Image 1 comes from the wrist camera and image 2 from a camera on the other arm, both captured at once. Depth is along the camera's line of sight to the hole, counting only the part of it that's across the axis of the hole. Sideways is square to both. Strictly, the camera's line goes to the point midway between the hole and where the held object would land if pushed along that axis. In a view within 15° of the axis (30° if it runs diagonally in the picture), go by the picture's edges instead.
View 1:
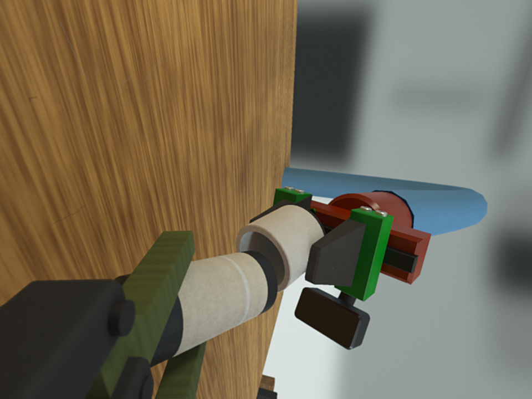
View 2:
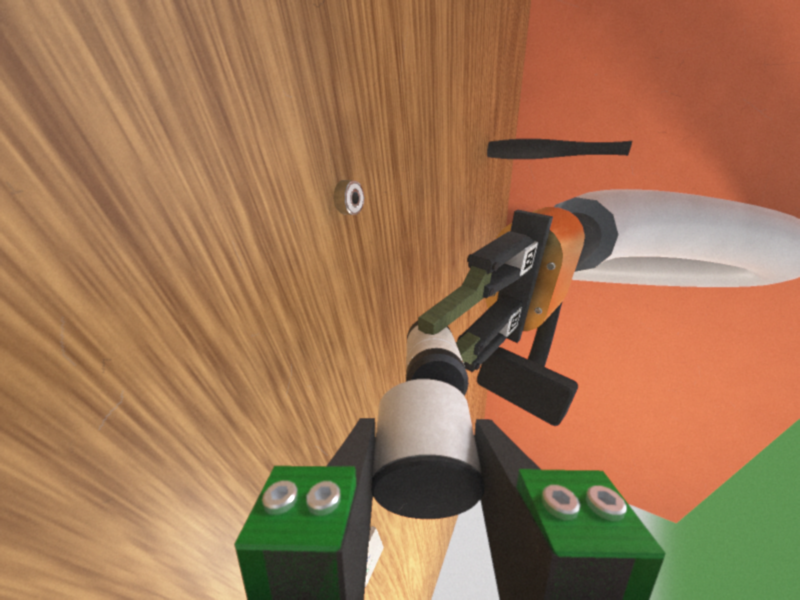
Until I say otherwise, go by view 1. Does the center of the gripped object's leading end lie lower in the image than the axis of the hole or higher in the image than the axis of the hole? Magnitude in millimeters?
Lower, 6.0 mm

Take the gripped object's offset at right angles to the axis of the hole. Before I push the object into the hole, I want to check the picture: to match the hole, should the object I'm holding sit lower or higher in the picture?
higher

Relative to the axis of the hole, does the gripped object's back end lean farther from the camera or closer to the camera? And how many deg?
Closer, 15°

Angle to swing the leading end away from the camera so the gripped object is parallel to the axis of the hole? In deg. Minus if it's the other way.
-15

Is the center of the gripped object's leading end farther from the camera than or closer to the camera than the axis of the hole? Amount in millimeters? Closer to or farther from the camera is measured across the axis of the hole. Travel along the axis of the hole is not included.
Closer, 2.5 mm

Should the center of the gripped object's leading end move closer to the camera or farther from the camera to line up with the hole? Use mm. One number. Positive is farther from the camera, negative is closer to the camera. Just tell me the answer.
2.5

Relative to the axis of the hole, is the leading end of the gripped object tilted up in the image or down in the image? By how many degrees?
Down, 12°

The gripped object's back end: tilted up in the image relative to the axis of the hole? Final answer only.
Yes
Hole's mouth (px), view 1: (260, 259)
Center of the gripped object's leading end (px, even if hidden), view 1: (255, 280)
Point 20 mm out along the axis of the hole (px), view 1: (226, 282)
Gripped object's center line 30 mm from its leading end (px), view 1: (196, 300)
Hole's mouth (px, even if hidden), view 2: (422, 409)
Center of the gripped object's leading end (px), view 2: (437, 385)
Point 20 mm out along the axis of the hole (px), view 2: (420, 370)
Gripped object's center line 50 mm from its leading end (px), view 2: (429, 340)
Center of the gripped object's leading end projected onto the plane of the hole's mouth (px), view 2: (439, 406)
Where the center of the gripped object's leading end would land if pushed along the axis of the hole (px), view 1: (271, 269)
